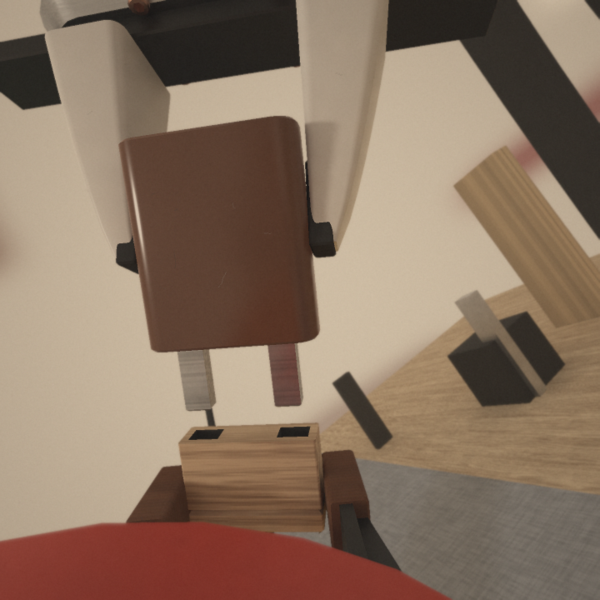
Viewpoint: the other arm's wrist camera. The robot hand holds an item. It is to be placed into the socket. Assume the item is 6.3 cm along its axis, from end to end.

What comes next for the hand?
It's lined up and straight, so push it straight in.
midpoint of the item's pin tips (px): [244, 406]
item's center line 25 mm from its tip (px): [231, 304]
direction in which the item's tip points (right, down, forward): [0.10, 0.98, 0.14]
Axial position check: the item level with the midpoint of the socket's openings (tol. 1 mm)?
no
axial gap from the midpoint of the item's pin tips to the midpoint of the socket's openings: 7.0 mm
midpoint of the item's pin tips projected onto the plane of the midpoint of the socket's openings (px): [248, 433]
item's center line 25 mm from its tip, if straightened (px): [232, 304]
